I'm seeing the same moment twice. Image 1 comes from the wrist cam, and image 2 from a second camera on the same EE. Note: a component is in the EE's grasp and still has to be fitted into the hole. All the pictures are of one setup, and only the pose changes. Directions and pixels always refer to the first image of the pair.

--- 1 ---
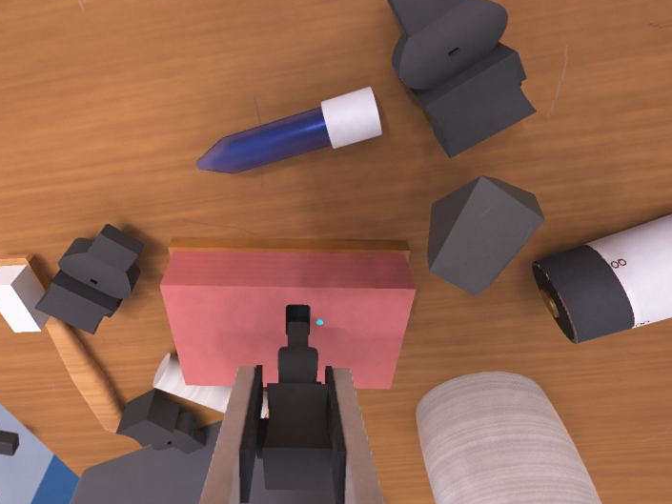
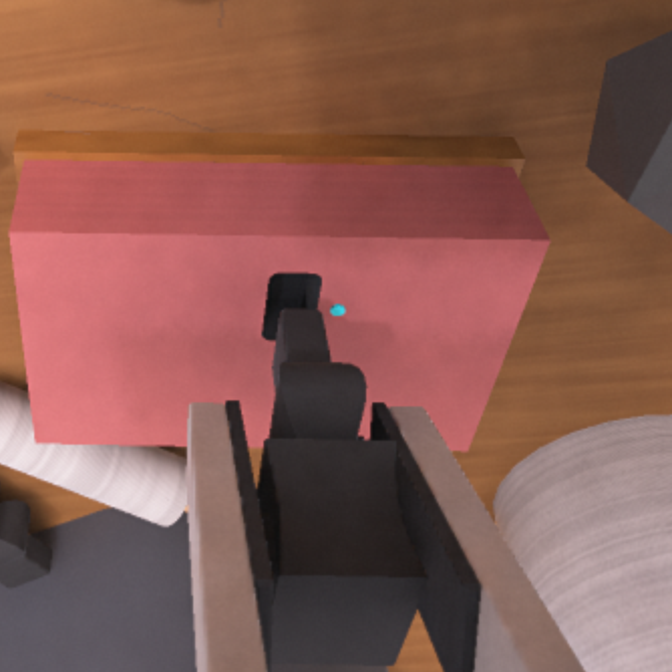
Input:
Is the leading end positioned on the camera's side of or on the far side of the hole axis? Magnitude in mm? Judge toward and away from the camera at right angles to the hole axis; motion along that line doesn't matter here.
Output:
0.0 mm

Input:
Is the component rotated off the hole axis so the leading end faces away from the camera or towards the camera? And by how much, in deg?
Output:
0°

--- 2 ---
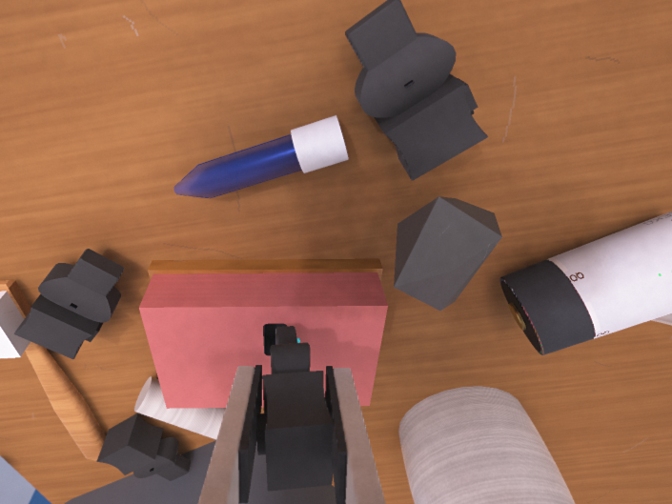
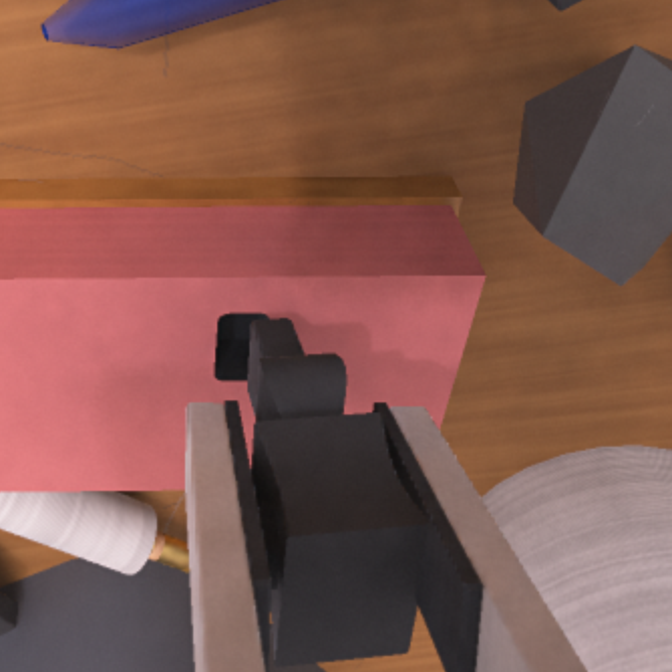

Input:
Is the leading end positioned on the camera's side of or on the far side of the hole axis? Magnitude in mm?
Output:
camera's side, 3.8 mm

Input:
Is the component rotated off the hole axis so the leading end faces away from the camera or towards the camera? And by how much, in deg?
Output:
away, 8°

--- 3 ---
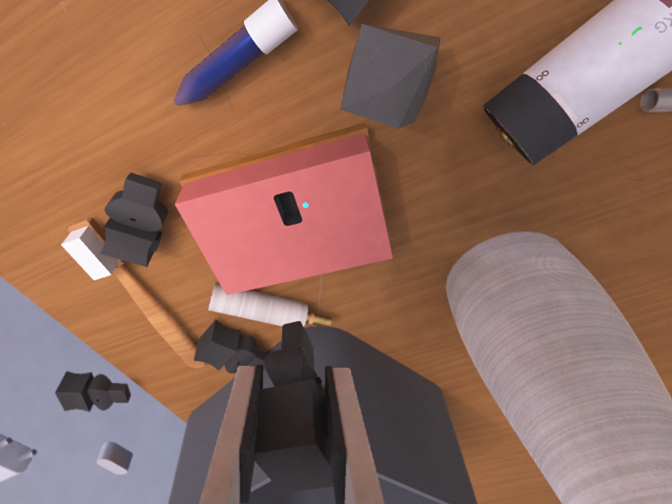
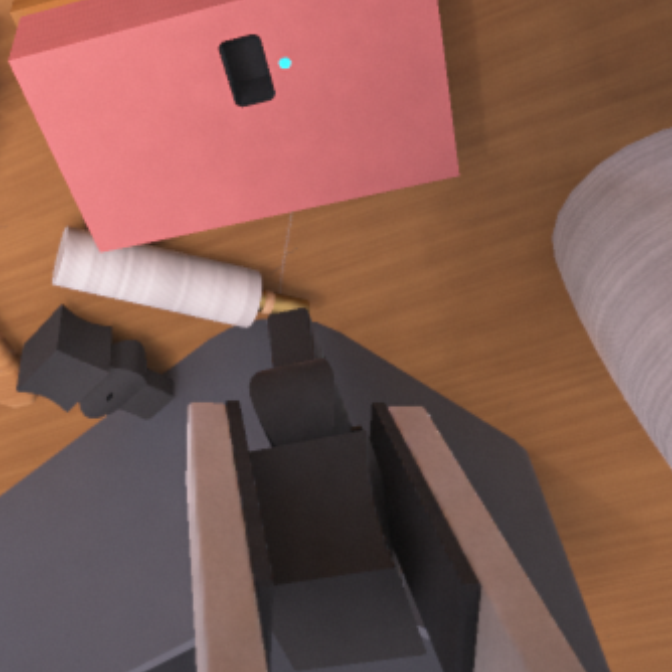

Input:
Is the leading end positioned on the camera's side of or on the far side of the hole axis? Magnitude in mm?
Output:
far side, 12.4 mm

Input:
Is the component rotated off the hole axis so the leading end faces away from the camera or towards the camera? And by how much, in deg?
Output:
0°

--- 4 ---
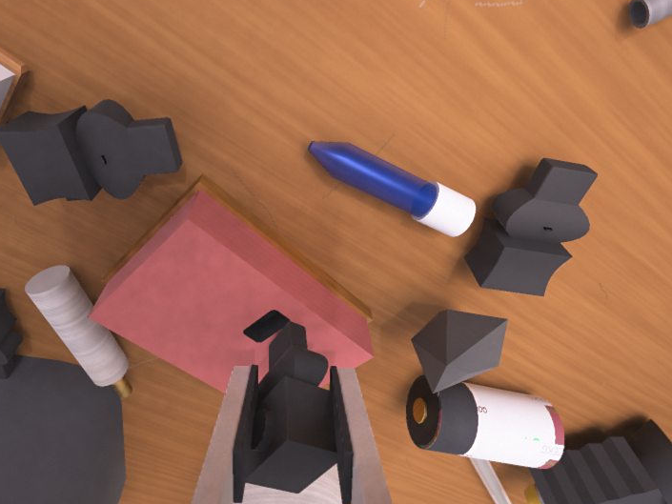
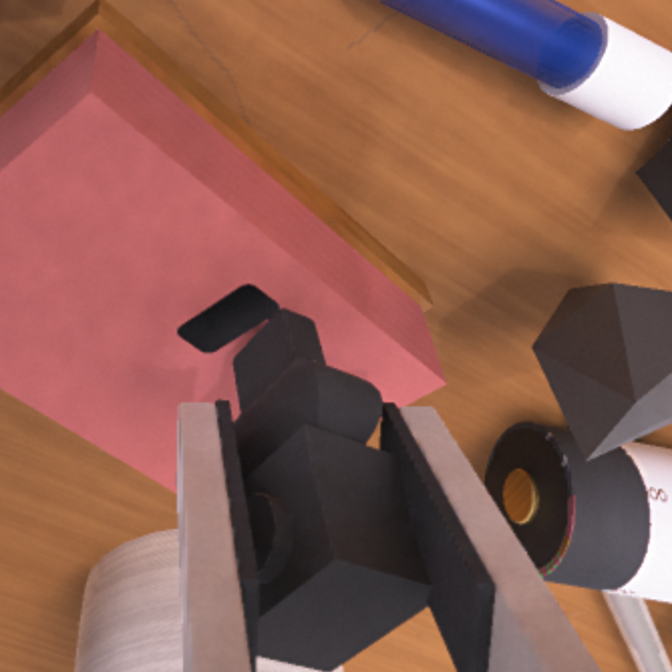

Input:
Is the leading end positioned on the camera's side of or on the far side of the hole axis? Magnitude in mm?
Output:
far side, 0.7 mm

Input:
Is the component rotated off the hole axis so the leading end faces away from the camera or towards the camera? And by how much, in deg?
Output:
0°

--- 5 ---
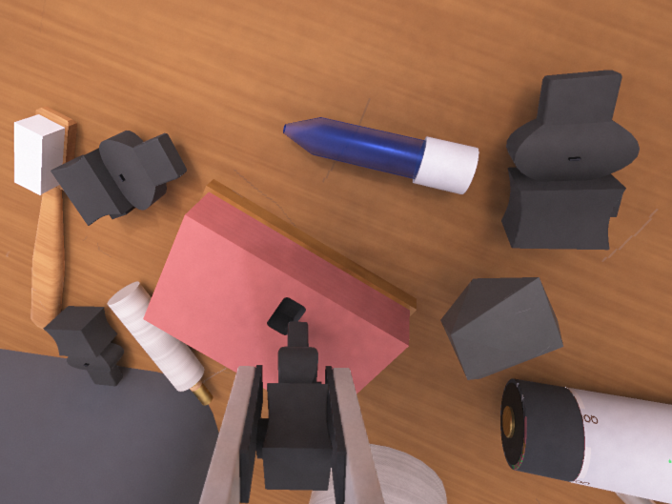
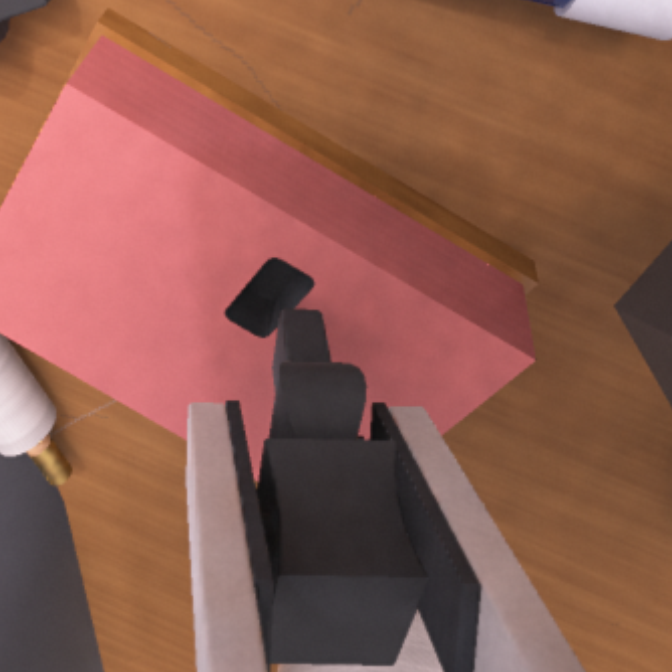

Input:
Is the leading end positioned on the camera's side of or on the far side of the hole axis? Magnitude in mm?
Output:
far side, 1.9 mm

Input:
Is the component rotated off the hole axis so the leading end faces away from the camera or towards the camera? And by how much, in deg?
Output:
towards, 2°
